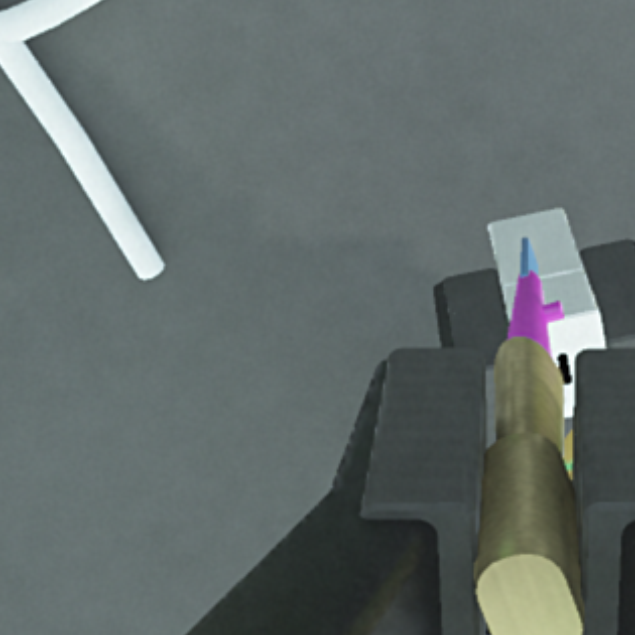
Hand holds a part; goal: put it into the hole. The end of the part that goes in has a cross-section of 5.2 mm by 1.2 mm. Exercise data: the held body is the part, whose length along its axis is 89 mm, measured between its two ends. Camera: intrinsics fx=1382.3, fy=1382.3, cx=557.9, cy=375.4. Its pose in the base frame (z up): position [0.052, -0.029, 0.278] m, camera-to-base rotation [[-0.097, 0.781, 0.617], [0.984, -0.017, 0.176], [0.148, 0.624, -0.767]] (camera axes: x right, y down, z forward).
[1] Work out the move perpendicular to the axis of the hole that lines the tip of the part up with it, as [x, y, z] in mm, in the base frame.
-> [20.1, 7.0, 3.3]

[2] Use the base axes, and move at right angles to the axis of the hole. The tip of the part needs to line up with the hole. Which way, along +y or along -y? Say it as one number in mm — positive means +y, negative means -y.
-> 7.0

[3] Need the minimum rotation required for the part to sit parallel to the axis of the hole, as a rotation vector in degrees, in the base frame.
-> [-7, 6, -1]

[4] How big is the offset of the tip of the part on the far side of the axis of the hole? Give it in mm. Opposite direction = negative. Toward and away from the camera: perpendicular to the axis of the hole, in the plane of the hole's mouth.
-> -21.6

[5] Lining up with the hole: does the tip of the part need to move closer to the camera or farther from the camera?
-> Farther

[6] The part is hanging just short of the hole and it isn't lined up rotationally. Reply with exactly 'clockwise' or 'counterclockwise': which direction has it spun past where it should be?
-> counterclockwise

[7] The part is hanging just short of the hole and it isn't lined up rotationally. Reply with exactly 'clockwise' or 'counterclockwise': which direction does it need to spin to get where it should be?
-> clockwise

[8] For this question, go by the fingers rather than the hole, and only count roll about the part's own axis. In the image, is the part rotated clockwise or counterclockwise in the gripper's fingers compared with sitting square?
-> counterclockwise

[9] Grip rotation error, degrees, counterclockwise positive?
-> +18°

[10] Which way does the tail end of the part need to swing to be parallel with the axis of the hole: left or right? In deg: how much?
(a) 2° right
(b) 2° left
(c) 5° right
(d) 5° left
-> c

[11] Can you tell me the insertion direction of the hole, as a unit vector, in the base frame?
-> [0.15, 0.03, -0.99]

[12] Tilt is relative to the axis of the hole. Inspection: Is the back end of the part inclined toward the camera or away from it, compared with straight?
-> The back end is inclined 8° toward the camera.

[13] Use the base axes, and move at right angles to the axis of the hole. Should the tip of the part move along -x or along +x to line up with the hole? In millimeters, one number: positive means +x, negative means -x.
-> 20.1

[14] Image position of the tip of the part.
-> (529, 253)

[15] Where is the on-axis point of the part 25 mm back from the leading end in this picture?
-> (529, 319)

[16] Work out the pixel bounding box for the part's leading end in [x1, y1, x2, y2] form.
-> [519, 235, 539, 271]

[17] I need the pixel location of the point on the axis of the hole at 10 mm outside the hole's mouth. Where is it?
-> (574, 403)

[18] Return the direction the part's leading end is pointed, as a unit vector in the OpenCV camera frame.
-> [-0.02, -0.40, 0.91]

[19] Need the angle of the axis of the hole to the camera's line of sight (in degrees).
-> 31

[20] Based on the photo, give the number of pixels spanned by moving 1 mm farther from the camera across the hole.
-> 5.7

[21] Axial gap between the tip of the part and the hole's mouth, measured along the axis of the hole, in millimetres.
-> 3.3 mm

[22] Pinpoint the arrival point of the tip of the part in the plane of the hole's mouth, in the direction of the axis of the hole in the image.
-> (527, 243)
